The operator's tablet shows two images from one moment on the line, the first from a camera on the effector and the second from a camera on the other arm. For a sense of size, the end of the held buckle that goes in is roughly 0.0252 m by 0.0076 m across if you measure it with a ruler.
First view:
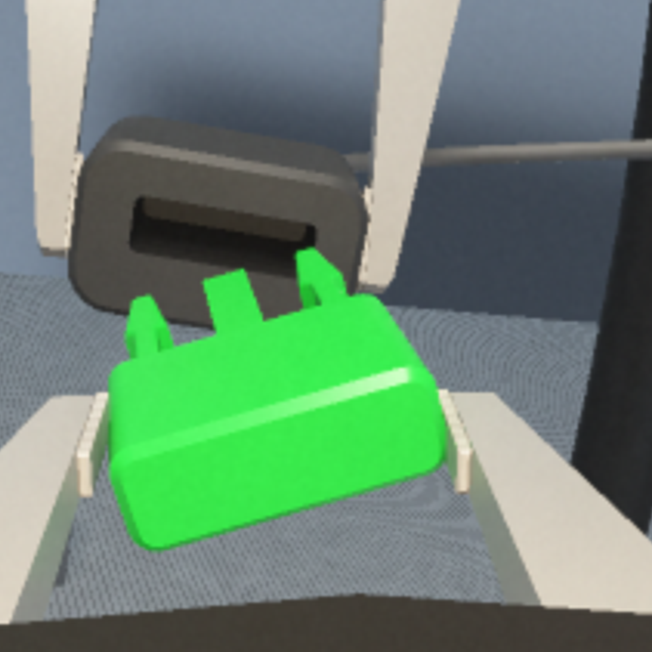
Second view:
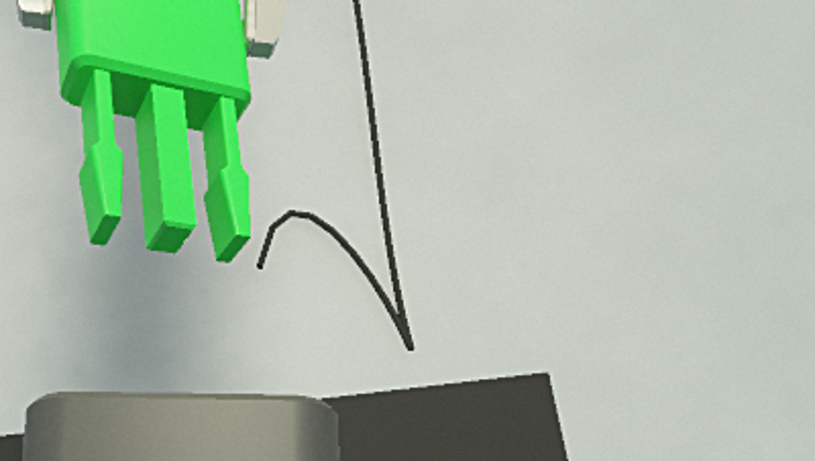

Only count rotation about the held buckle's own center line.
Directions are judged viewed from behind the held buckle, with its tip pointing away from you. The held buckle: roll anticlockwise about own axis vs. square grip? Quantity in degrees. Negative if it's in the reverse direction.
+14

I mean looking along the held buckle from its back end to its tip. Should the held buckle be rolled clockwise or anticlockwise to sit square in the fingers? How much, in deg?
clockwise, 14°

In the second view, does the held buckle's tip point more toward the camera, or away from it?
toward

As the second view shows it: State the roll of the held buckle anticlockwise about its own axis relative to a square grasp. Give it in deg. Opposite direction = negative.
-14

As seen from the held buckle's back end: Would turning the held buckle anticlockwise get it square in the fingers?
no
